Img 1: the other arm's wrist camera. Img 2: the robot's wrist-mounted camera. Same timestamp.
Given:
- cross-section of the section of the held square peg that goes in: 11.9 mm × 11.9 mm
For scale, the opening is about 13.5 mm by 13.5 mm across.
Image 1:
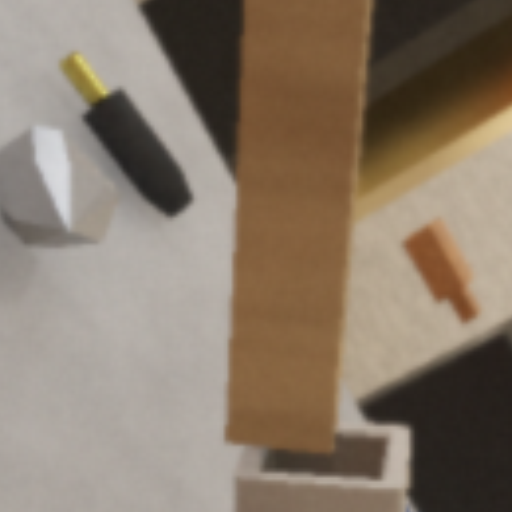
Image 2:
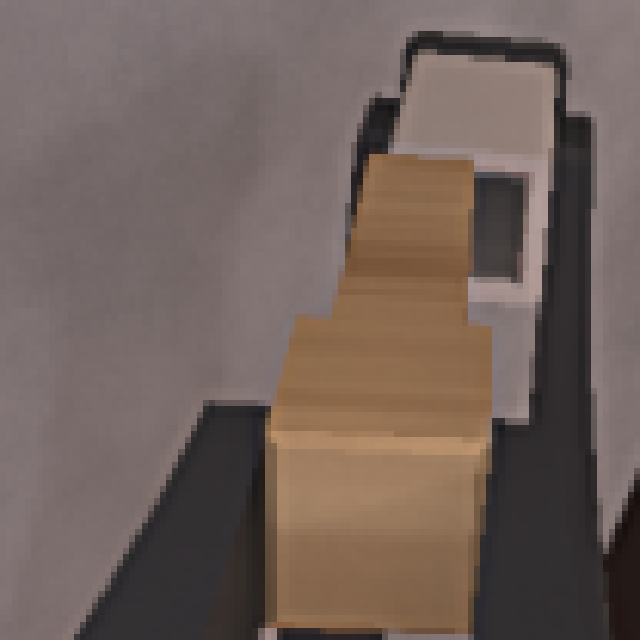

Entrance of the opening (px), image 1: [326, 450]
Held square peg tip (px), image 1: [283, 432]
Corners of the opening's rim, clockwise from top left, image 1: [275, 425], [388, 433], [381, 478], [259, 469]
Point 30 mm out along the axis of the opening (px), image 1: [335, 187]
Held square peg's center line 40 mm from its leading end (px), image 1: [306, 70]
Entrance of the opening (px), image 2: [465, 226]
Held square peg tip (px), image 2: [420, 205]
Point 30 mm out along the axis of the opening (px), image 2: [448, 333]
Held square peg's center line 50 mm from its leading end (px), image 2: [399, 362]
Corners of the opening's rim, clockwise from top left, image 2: [410, 166], [527, 177], [519, 284], [405, 274]
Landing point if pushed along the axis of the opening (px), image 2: [421, 202]
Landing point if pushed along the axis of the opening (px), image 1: [283, 439]
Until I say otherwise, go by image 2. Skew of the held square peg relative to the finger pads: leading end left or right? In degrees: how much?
Left, 2°
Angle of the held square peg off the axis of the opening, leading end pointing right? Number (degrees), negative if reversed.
-1
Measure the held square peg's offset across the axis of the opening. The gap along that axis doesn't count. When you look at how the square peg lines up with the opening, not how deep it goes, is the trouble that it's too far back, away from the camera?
No
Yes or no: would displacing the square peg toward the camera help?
No
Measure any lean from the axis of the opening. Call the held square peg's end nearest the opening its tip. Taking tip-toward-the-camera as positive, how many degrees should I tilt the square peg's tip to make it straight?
5 degrees
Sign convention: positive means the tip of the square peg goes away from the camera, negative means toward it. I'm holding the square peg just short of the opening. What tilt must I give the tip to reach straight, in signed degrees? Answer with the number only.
-5
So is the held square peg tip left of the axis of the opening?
Yes
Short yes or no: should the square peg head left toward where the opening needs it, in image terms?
No
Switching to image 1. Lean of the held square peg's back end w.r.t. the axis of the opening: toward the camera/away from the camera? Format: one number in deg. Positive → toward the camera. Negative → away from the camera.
-4
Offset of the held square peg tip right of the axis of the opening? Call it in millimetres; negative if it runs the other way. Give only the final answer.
-5
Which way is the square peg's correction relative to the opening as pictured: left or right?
Right
